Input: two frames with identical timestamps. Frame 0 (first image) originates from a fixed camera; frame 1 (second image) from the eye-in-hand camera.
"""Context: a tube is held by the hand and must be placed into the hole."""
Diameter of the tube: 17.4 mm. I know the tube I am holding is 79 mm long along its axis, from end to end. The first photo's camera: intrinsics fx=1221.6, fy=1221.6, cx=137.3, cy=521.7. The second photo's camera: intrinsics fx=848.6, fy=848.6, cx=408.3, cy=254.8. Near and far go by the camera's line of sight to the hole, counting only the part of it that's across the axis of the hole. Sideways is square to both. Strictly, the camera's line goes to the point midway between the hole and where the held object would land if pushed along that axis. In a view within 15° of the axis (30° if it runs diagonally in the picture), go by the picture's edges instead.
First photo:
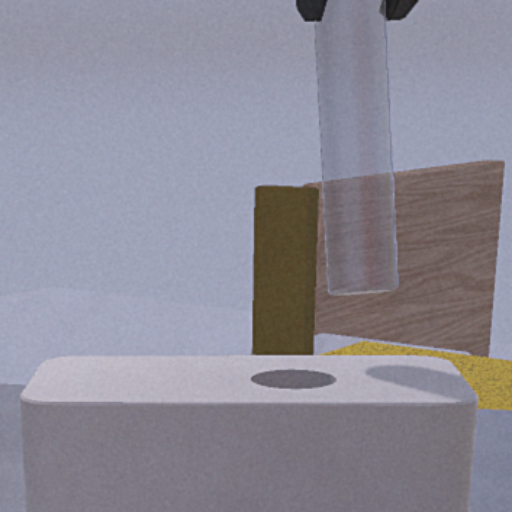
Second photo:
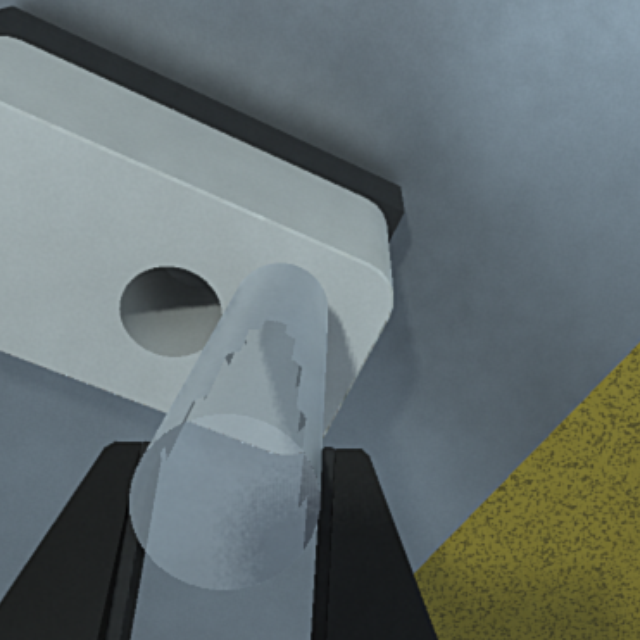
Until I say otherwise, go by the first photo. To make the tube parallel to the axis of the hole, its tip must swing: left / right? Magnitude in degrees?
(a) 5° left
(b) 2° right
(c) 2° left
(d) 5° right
a
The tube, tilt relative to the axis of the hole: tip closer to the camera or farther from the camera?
Closer
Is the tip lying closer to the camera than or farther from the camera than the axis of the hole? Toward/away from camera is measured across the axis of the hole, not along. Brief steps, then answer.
The first photo: tip at (363, 292), hole at (293, 378)
The second photo: tip at (280, 308), hole at (171, 312)
Let g be the gap along the axis, d the offset away from the first photo's camera, and s the offset to the right in the first photo
s ≈ 16.2 mm
In the first photo it looks 21.8 mm out along the axis: 0.97 g + 0.23 d - 0.01 s = 21.8
In the second photo it looks -8.3 mm out along the axis: 0.48 g - 0.88 d + 0.06 s = -8.3
Solving: g = 17.8 mm, d = 20.3 mm
Final answer: Farther
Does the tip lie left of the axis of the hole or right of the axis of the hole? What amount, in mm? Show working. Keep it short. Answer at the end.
Tip at (363, 292), hole at (293, 378)
Gap along the axis ≈ 17.7 mm
Pushed straight in, it lands at (359, 362)
Its miss has a component of 65.8 px right
Scale that way ≈ 4.05 px/mm
Offset = 65.8 / 4.05 = 16.2 mm
Final answer: 16.2 mm right
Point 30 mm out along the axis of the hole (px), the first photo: (296, 253)
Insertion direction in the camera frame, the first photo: [0.02, 0.94, 0.34]
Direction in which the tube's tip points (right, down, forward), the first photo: [0.07, 0.99, 0.13]
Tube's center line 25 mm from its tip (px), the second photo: (270, 345)
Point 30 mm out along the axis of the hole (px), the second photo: (136, 388)
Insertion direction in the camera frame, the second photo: [-0.06, -0.38, 0.92]
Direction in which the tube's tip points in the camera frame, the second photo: [-0.08, -0.17, 0.98]
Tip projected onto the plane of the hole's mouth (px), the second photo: (288, 270)
